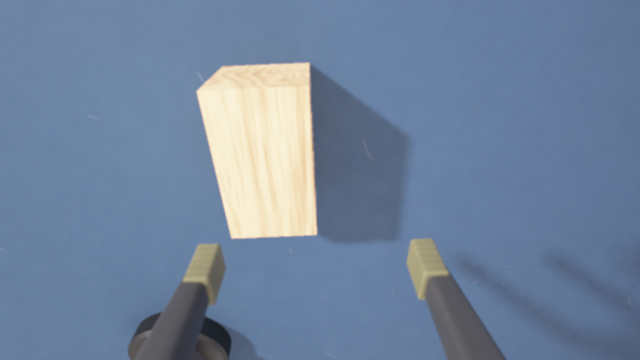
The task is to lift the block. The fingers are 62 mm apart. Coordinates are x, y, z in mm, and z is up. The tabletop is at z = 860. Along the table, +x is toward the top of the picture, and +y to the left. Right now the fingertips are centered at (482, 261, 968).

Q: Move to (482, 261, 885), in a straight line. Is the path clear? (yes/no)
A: no

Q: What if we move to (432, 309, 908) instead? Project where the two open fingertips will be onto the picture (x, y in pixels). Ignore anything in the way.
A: (177, 245) and (285, 243)

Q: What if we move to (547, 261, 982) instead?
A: (155, 64) and (473, 60)

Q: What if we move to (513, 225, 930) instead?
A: (327, 126) and (486, 123)

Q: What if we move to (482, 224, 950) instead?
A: (330, 220) and (489, 216)

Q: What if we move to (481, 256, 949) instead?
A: (246, 221) and (406, 218)

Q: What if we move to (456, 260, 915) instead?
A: (257, 217) and (376, 214)

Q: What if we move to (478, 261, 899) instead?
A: (255, 165) and (373, 162)

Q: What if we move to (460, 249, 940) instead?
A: (271, 246) and (410, 243)
